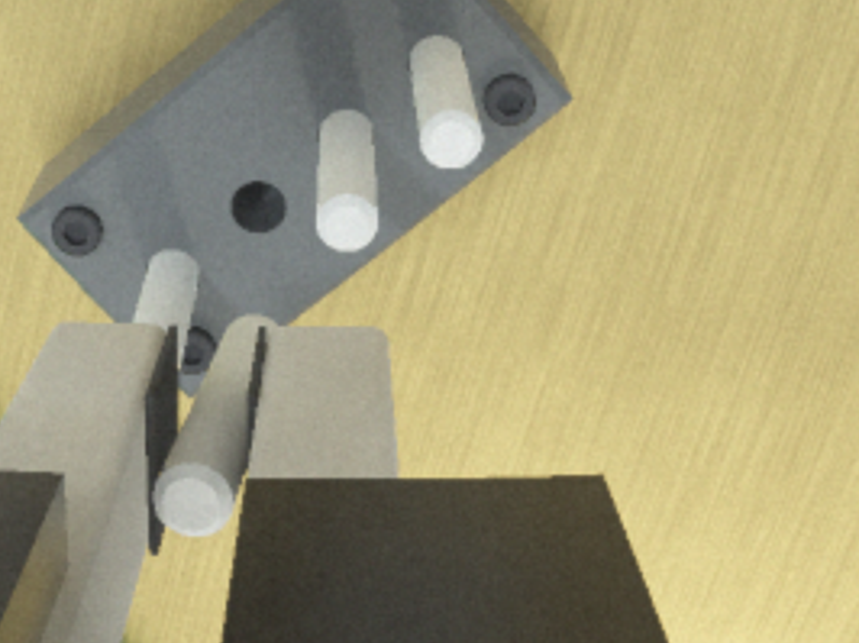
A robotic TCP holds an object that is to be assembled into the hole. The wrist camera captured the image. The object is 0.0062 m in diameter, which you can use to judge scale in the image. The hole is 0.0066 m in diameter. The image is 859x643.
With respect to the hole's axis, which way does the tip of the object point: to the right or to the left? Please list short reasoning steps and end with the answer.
Tip at (256, 342)
30 mm back along its center line: (210, 456)
If it were straight, that would be at (238, 496)
The difference has a component of 32.7 px to the left
At about 12.4 px/mm, that's 32.7 / 12.4 = 2.6 mm
Its tail end leans asin(2.6 / 30) = 5° that way, so its tip points to the right
Final answer: Right
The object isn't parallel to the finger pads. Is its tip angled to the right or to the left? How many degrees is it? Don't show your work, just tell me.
4 degrees right
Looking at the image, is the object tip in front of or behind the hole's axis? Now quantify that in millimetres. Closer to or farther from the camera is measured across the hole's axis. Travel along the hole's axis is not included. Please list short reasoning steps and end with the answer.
Tip at (256, 342), hole at (258, 207)
Gap along the axis ≈ 37.6 mm
Pushed straight in, it lands at (271, 206)
Its miss has a component of 2.6 px toward the viewer
Scale that way ≈ 7.85 px/mm
Offset = 2.6 / 7.85 = 0.3 mm
Final answer: 0.3 mm in front
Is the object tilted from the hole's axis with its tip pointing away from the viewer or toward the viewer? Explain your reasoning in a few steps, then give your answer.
Tip at (256, 342)
30 mm back along its center line: (210, 456)
If it were straight, that would be at (238, 496)
The difference has a component of 34.2 px toward the viewer
At about 10.46 px/mm, that's 34.2 / 10.46 = 3.3 mm
Its tail end leans asin(3.3 / 30) = 6° that way, so its tip points away from the viewer
Final answer: Away
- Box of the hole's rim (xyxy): [230, 181, 286, 233]
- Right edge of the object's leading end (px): (278, 345)
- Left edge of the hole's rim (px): (230, 203)
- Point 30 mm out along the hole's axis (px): (244, 311)
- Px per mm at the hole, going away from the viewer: 7.8
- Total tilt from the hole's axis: 8 degrees
